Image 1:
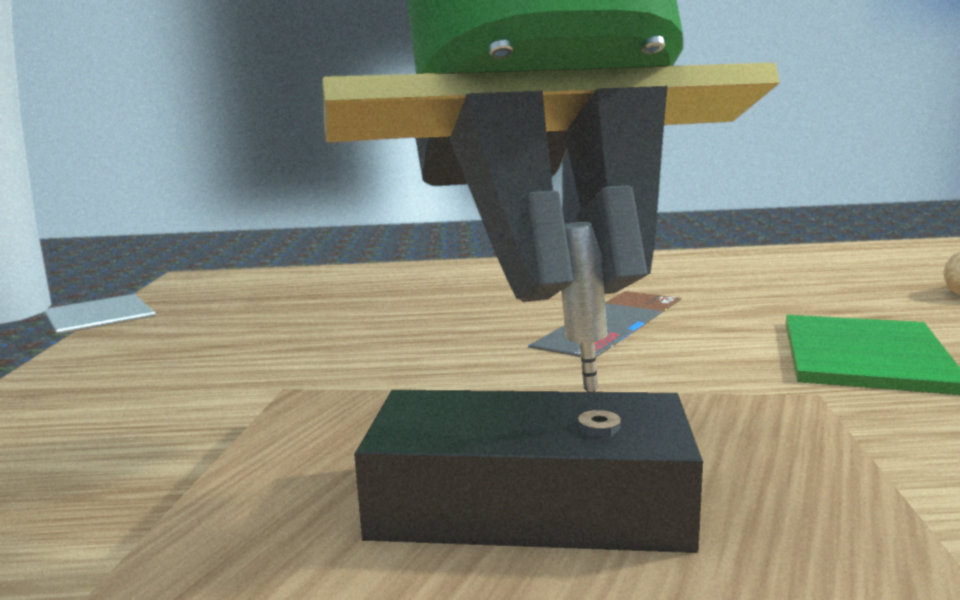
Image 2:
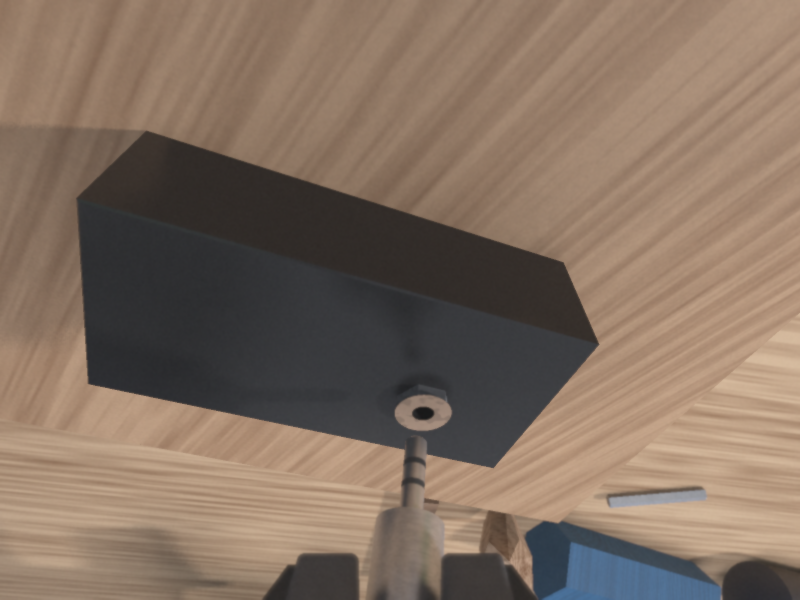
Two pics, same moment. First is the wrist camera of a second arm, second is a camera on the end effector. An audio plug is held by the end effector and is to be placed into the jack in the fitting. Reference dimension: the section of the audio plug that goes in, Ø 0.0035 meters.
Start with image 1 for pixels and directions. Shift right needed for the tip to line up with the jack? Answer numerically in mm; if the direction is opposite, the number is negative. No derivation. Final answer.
2
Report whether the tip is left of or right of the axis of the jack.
Left
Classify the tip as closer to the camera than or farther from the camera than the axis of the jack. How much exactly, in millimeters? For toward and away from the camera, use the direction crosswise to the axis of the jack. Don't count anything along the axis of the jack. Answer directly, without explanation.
Farther, 1 mm
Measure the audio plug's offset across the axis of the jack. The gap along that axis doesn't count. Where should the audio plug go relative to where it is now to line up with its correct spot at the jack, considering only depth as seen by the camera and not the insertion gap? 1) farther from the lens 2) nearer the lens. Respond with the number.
2
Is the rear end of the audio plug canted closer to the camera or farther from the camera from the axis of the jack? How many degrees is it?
Closer, 2 degrees
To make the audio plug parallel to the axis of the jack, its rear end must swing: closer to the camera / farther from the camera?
Farther
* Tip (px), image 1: (591, 390)
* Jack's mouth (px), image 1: (599, 419)
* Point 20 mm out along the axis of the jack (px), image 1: (600, 340)
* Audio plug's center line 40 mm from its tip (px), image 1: (576, 226)
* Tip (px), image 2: (416, 440)
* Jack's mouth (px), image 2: (423, 413)
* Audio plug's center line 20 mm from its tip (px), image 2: (406, 569)
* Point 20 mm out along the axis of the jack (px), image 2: (428, 525)
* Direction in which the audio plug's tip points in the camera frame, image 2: [0.09, -0.64, 0.77]
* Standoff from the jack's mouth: 7 mm
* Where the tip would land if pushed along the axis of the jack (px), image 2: (415, 406)
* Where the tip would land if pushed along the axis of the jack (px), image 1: (590, 416)
